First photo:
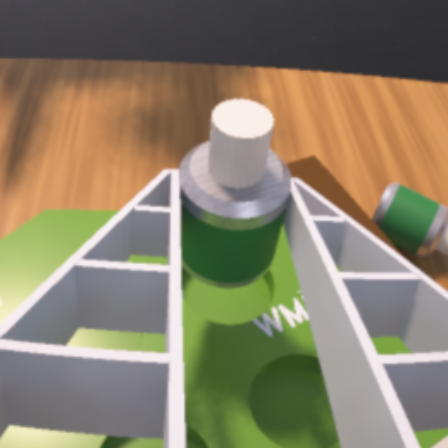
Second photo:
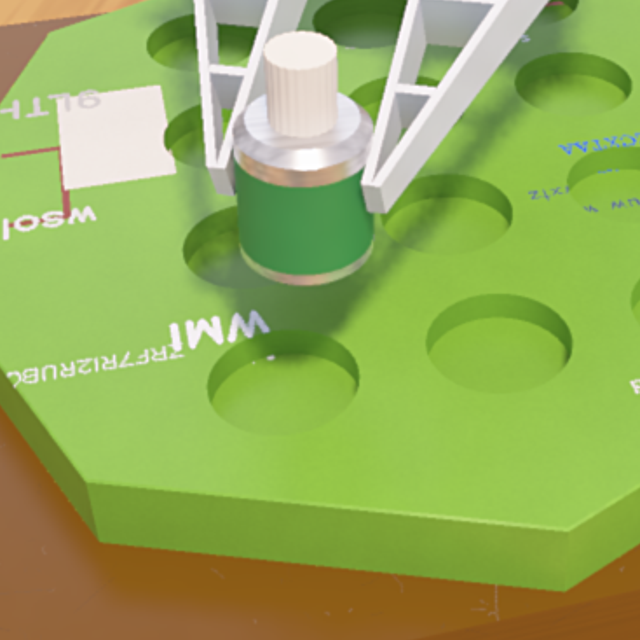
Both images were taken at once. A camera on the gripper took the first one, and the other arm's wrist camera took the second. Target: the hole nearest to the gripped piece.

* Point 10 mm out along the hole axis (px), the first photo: [231, 260]
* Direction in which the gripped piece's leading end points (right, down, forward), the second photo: [-0.05, 0.80, 0.60]
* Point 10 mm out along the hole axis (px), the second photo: [279, 336]
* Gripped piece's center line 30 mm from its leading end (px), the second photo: [301, 97]
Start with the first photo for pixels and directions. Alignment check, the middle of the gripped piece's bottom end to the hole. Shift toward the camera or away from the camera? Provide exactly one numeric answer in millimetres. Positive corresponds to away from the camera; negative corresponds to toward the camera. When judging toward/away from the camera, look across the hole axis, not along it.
8.2
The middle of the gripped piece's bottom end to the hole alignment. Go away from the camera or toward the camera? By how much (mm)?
Away, 8.2 mm
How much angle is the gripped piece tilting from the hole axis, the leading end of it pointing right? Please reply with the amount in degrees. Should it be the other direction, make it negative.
2
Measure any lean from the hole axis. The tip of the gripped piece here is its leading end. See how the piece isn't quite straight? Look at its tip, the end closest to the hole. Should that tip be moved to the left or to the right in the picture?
Left
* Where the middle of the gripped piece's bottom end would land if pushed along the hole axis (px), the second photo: [316, 352]
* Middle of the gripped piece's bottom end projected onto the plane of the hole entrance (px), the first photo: [214, 306]
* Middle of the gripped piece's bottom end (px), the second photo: [307, 251]
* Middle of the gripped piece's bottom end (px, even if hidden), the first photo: [225, 252]
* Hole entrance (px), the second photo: [283, 380]
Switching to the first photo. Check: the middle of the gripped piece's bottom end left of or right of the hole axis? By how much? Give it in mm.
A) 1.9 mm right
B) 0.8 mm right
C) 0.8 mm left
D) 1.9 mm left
D
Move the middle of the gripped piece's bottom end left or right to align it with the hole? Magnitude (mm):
Right, 1.9 mm
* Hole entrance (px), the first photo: [226, 282]
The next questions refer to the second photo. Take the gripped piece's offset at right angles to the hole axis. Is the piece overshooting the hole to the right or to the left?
right
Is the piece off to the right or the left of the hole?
It's off to the right.
